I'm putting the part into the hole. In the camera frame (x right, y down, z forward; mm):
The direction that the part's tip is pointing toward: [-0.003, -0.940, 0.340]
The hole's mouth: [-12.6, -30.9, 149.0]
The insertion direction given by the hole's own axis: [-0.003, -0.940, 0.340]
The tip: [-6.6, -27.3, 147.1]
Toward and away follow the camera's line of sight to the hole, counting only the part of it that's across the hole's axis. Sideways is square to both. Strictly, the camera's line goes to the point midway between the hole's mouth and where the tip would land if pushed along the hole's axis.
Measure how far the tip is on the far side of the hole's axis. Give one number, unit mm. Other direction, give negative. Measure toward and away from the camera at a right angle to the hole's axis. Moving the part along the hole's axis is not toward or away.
-1.0

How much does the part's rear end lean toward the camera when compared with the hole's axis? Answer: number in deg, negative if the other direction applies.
0

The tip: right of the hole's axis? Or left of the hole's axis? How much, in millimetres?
6.0 mm right
